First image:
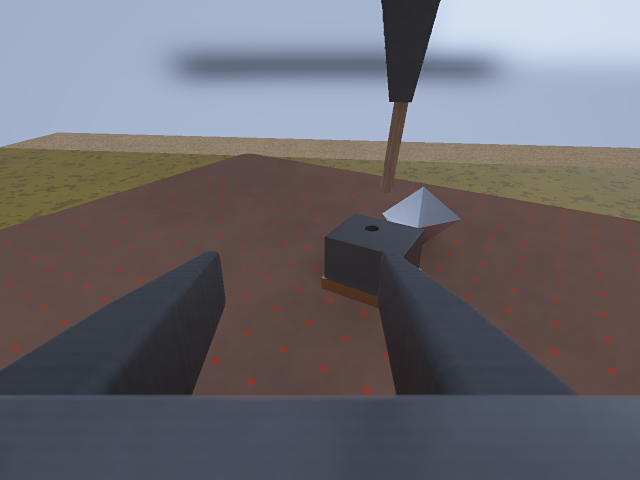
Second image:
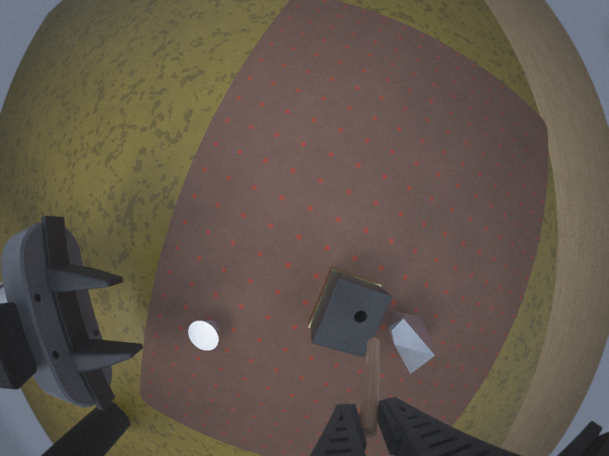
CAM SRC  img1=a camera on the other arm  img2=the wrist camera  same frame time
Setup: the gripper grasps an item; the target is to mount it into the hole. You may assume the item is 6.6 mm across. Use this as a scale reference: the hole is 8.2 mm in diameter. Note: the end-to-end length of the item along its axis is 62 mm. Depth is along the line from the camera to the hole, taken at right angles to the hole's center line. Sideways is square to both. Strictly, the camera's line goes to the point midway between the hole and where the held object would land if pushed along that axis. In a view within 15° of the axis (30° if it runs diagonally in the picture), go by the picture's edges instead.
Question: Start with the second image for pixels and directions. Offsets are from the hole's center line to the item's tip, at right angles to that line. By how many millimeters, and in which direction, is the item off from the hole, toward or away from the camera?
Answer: 6.7 mm away from the camera

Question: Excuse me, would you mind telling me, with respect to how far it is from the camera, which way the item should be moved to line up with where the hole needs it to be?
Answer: Nearer the camera

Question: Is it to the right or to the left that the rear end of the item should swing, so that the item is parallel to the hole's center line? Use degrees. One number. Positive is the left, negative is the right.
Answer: -16
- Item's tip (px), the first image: (386, 189)
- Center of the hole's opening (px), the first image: (371, 227)
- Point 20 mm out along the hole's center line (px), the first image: (373, 196)
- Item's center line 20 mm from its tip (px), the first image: (391, 158)
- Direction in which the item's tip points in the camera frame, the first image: [-0.02, 0.72, 0.69]
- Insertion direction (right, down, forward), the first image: [0.00, 0.89, 0.45]
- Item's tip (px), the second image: (373, 342)
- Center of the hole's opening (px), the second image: (360, 317)
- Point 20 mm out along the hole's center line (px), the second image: (368, 329)
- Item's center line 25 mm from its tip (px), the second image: (372, 370)
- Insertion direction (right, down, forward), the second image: [0.00, 0.00, 1.00]
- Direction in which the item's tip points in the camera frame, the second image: [0.28, -0.08, 0.96]
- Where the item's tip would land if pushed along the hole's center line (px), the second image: (363, 326)
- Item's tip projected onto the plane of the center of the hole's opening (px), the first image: (383, 227)

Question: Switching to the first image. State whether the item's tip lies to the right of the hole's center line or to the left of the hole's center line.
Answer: Right

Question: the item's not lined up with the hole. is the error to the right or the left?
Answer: to the right
